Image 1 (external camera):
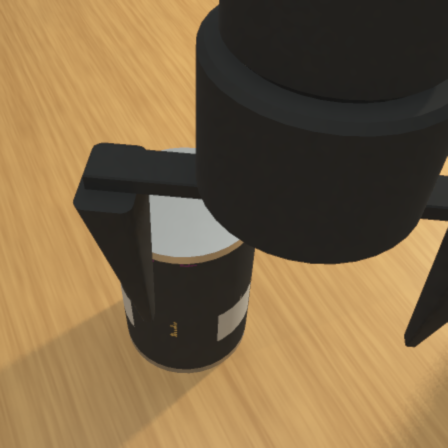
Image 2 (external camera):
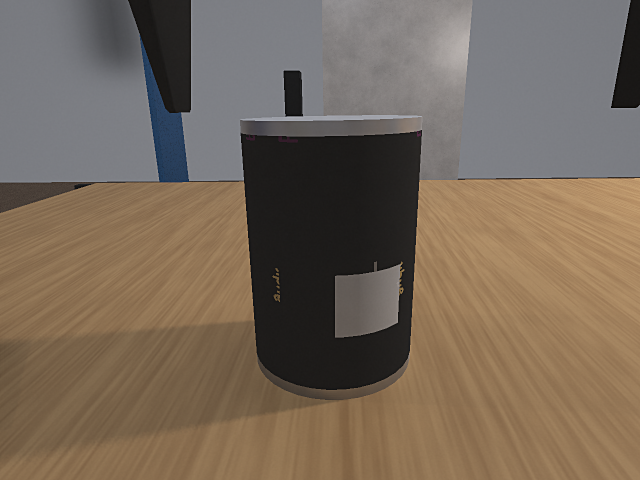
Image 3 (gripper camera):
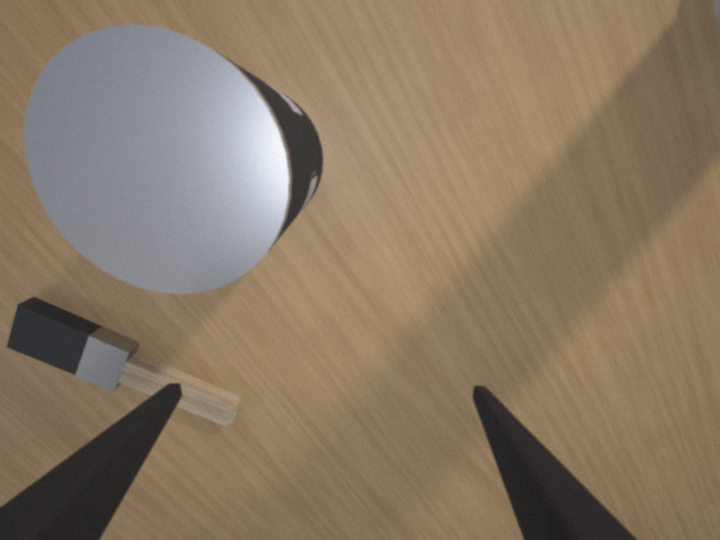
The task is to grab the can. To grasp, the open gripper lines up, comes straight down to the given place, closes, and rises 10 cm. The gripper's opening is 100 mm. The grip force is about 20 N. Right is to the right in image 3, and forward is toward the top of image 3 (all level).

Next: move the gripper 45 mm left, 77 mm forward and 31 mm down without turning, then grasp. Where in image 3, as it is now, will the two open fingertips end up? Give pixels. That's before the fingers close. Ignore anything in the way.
(59, 151) and (343, 154)

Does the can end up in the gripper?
Yes
